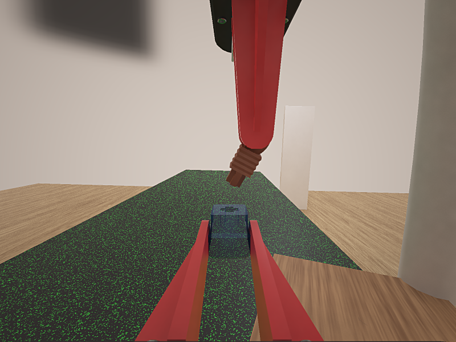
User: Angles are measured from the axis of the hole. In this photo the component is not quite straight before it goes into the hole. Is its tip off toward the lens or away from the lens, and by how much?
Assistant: Away from the lens, 11°
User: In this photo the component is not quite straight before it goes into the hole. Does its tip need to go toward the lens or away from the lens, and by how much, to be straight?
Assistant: Toward the lens, 11°
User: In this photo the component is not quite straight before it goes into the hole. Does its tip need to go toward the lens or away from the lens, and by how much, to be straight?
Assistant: Toward the lens, 11°
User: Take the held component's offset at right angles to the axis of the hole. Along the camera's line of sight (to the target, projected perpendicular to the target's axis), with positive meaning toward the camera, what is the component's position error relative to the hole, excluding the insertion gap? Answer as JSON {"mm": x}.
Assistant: {"mm": -4.2}
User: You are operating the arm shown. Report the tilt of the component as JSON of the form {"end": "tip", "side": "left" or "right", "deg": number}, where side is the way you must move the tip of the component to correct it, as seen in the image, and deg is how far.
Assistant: {"end": "tip", "side": "right", "deg": 28}
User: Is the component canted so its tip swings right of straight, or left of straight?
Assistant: Left
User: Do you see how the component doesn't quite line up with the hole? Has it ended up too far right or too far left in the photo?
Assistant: It's ended up too far right.
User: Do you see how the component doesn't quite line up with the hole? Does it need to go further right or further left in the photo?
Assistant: It needs to go further left.
